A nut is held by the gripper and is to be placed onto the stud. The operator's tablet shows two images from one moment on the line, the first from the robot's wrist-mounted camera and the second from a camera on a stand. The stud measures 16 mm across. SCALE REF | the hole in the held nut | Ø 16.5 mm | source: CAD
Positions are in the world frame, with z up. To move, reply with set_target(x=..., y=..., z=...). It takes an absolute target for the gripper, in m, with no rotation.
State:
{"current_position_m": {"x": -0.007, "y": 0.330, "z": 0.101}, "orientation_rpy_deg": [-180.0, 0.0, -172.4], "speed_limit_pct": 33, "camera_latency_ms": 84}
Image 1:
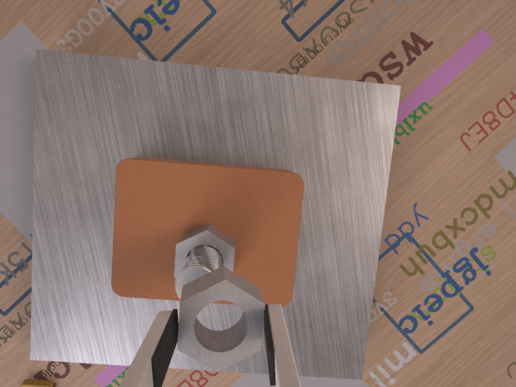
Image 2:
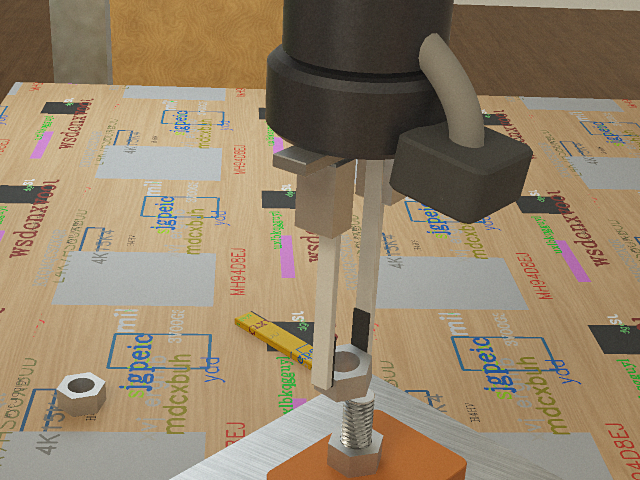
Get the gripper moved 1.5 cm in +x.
set_target(x=0.008, y=0.330, z=0.101)
